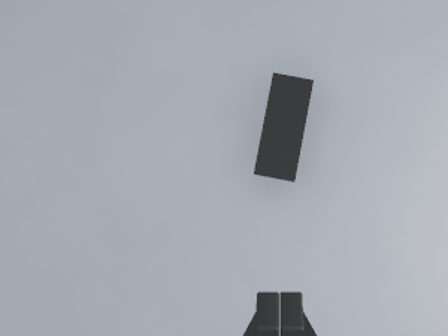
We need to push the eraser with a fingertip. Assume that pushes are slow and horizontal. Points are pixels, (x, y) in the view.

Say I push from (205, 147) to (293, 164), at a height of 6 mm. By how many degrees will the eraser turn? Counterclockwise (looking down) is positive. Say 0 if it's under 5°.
43
